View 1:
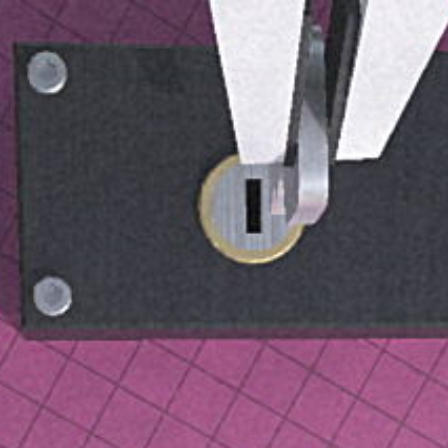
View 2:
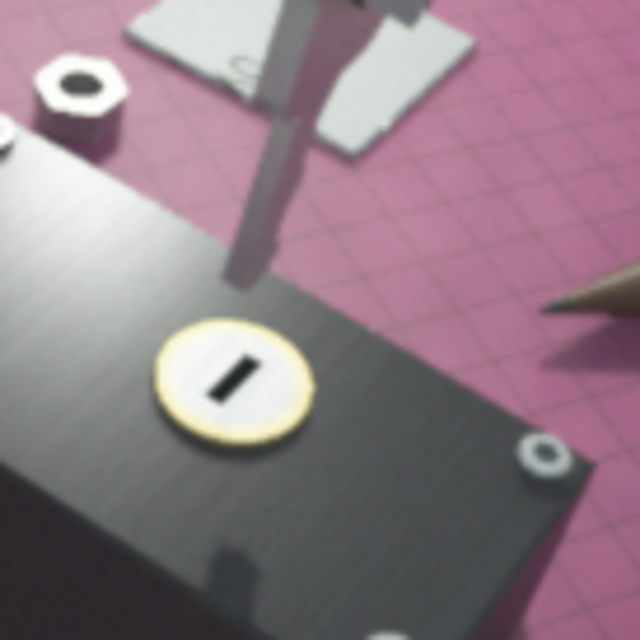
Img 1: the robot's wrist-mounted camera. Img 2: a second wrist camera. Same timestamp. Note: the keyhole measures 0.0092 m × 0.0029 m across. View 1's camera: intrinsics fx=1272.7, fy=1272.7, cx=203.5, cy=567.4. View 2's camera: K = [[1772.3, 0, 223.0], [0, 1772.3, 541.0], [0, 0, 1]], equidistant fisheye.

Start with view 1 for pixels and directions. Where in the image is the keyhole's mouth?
(253, 206)
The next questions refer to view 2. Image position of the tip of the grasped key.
(245, 280)
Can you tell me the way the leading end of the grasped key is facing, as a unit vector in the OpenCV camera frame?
[-0.21, 0.53, 0.82]
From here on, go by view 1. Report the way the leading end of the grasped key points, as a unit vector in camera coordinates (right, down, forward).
[-0.02, -0.12, 0.99]
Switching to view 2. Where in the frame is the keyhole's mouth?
(234, 379)
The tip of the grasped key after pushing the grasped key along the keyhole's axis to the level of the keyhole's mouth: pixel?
(225, 375)
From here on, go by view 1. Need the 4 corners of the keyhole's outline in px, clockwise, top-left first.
(245, 178), (261, 178), (262, 234), (245, 233)
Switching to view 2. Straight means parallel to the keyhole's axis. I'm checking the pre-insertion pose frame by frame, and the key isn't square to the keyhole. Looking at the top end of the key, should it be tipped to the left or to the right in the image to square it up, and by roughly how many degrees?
To the left, about 5°
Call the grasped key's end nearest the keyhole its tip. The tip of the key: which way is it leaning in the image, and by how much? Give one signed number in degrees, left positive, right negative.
5°
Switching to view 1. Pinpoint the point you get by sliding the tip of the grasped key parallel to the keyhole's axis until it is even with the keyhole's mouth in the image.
(260, 205)
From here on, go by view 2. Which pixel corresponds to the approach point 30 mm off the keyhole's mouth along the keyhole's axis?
(274, 191)
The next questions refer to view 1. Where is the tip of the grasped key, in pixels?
(276, 189)
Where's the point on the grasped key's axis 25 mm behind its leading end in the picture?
(290, 157)
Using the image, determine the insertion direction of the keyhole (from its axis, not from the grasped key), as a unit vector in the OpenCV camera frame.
[-0.12, -0.12, 0.99]
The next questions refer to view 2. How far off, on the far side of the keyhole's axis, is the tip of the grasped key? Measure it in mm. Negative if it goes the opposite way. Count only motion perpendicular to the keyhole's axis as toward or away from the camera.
0
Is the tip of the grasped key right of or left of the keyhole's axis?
Left
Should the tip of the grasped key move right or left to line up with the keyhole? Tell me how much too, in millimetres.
1 mm right
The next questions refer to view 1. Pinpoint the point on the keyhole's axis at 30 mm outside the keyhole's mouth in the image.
(285, 173)
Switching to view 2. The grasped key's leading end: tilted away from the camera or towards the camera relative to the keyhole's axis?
Away
